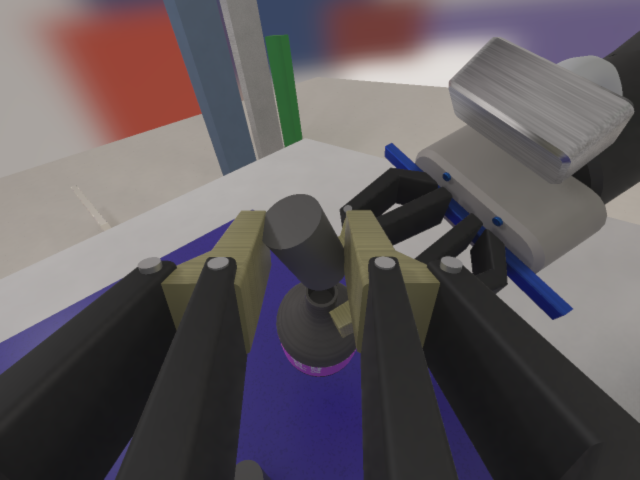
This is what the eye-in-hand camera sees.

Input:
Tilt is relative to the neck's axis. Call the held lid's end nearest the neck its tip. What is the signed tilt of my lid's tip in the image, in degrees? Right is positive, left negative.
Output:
21°
